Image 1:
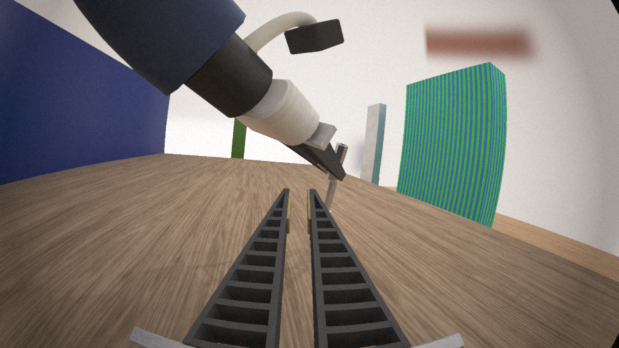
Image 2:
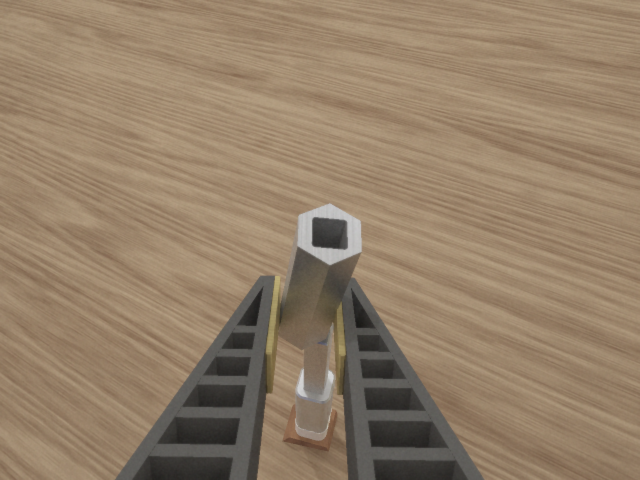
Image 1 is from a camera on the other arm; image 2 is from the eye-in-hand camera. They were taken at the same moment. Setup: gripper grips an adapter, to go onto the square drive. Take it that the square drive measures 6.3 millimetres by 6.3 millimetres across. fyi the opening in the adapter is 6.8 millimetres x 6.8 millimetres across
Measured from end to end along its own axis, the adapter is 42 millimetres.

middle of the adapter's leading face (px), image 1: [331, 178]
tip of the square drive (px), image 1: [333, 181]
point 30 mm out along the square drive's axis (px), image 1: [339, 156]
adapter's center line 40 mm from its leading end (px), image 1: [342, 146]
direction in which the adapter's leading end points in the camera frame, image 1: [-0.25, 0.89, 0.39]
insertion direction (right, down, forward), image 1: [-0.20, 0.94, 0.28]
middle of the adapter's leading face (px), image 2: [302, 324]
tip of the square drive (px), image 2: [319, 331]
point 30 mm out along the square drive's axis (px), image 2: [323, 267]
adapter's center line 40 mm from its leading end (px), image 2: [328, 239]
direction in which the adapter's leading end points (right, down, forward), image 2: [-0.15, 0.53, 0.83]
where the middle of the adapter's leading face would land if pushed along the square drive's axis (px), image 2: [302, 327]
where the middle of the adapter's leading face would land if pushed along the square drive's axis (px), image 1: [331, 179]
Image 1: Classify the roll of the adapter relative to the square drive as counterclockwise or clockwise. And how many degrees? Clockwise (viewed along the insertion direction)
counterclockwise, 14 degrees
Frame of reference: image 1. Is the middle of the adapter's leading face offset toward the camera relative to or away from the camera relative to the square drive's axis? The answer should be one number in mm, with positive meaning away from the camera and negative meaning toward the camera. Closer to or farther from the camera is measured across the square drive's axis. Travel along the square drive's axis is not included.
3.2
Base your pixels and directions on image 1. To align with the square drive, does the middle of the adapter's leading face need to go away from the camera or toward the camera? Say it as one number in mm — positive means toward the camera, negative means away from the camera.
3.2
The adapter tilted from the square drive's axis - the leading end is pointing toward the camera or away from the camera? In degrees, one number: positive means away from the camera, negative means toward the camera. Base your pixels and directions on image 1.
6
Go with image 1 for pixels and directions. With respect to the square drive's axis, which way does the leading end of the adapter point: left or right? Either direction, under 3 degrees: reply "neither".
left
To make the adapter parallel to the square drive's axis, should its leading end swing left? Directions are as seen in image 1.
no
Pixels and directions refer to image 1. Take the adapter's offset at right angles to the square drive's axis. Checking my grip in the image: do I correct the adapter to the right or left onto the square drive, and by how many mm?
Right, 2.9 mm
